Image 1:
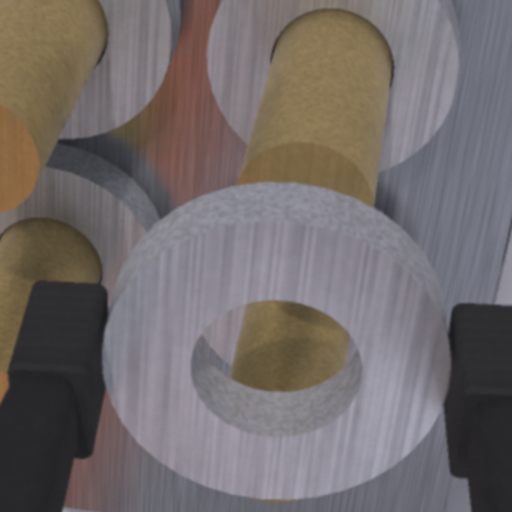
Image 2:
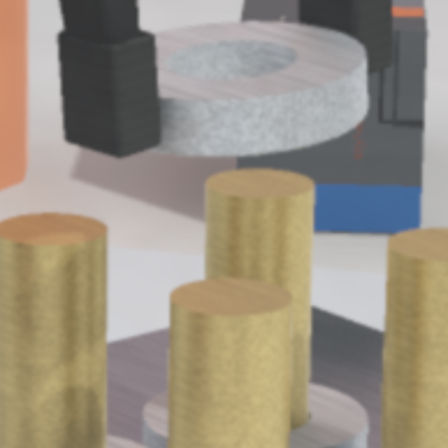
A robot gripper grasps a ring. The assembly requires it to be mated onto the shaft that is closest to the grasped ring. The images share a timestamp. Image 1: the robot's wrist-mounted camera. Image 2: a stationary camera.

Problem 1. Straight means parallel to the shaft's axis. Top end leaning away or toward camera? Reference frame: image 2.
toward

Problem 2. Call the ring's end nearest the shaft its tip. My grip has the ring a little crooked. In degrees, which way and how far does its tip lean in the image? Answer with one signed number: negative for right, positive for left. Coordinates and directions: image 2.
-3.6°

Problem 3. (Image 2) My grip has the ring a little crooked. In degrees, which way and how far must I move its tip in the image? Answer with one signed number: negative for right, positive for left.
3.6°

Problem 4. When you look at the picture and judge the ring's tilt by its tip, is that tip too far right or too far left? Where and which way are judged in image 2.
The tip is too far right.
